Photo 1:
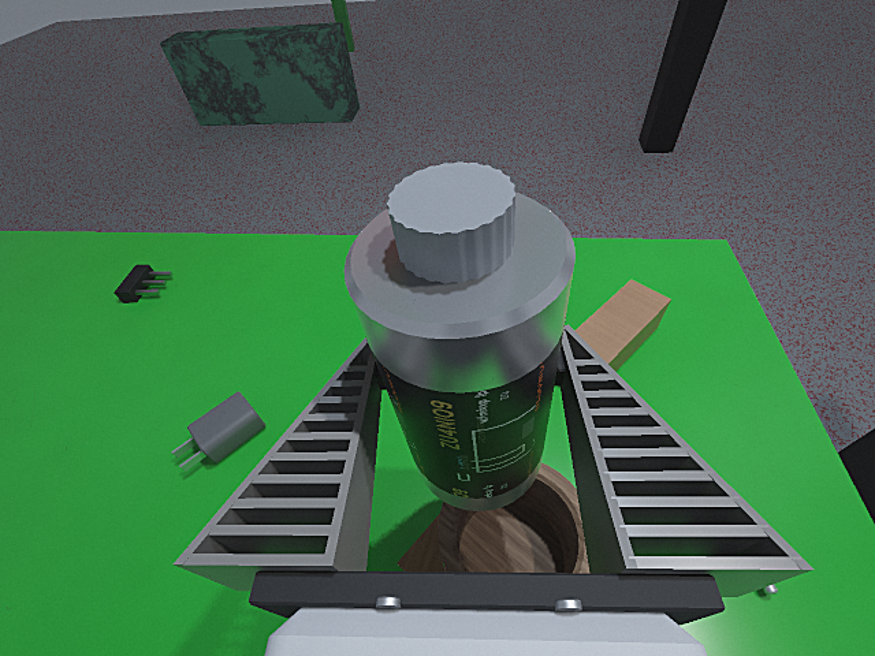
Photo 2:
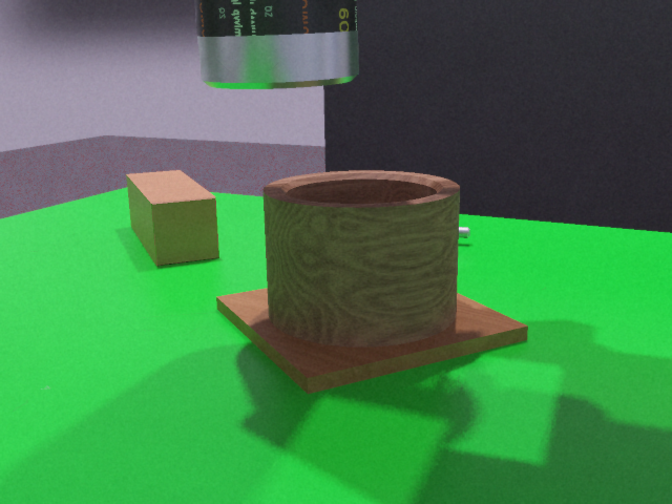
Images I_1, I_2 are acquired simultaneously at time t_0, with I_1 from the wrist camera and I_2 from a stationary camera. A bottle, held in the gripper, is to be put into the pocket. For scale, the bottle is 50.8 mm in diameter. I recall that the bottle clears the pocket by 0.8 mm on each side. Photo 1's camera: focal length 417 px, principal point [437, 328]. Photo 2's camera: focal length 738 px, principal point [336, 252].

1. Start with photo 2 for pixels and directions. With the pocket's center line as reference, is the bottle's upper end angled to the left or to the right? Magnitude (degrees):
left, 1°
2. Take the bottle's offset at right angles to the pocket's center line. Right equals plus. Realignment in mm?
26.1 mm
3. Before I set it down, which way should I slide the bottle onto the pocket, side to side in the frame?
Right
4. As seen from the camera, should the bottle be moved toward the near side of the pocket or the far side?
far
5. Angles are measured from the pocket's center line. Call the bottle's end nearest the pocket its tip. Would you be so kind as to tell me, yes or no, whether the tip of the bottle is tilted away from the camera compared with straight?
Yes
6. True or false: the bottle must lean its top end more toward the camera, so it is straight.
False
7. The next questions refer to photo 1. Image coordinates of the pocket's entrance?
[516, 530]
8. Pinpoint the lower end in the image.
[477, 446]
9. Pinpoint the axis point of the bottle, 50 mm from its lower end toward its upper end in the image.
[469, 376]
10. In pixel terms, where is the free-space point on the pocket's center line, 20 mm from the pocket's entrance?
[519, 516]
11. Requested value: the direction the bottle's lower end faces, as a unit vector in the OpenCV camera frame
[0.12, 0.65, 0.75]
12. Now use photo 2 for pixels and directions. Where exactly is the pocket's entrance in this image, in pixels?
[361, 186]
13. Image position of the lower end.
[280, 81]
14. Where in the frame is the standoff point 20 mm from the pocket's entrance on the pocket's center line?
[360, 128]
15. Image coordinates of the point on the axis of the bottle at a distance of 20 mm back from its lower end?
[277, 17]
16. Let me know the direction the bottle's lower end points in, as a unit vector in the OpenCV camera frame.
[0.03, 0.95, 0.31]
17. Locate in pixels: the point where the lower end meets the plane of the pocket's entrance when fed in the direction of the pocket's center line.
[284, 191]
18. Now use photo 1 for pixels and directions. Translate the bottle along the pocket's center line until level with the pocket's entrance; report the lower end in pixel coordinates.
[477, 480]
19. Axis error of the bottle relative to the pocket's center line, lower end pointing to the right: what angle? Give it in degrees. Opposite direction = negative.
2
